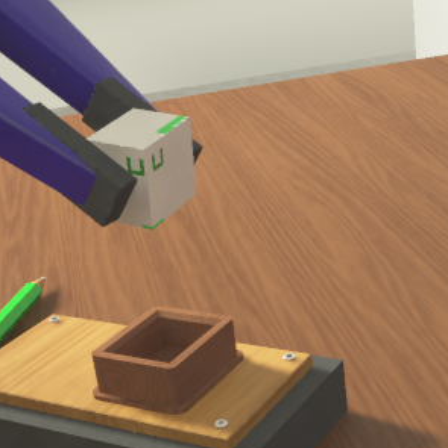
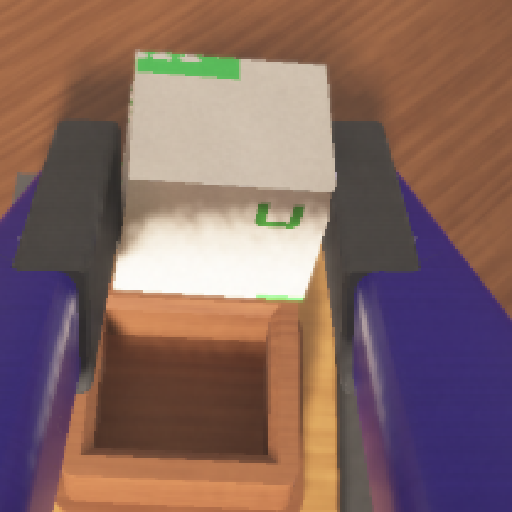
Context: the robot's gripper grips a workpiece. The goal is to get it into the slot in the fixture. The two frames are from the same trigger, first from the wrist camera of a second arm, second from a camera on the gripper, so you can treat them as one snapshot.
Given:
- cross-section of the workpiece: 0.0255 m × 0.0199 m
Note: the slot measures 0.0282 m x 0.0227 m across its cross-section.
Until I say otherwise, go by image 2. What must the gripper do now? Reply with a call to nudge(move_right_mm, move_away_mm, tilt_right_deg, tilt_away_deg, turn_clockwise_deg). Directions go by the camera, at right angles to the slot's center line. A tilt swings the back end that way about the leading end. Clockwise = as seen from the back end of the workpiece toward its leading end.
nudge(-2.2, -3.8, -4, -7, 2)

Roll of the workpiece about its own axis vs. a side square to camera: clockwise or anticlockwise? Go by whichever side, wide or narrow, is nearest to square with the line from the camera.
anticlockwise

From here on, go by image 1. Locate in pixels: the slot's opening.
(163, 335)

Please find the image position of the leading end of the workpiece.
(147, 206)

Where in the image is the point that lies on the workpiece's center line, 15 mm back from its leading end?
(142, 160)

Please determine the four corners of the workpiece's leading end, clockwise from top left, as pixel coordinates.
(96, 218), (141, 183), (196, 194), (152, 230)

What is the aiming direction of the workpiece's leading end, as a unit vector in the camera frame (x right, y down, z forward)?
[0.04, 0.86, 0.51]

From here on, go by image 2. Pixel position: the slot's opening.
(184, 376)

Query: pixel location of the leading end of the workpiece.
(209, 230)

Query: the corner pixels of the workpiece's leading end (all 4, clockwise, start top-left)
(122, 164), (295, 176), (302, 300), (113, 289)

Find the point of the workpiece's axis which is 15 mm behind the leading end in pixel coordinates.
(222, 167)

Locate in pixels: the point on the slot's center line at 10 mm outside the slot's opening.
(186, 353)

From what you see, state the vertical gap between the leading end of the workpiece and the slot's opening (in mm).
45.8 mm

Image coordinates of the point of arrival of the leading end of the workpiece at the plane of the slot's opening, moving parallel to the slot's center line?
(199, 353)

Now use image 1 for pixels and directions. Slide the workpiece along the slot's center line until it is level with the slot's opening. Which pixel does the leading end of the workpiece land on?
(169, 339)

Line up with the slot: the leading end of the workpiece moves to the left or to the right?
left

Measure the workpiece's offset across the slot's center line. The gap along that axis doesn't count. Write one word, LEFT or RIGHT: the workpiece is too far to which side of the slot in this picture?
RIGHT
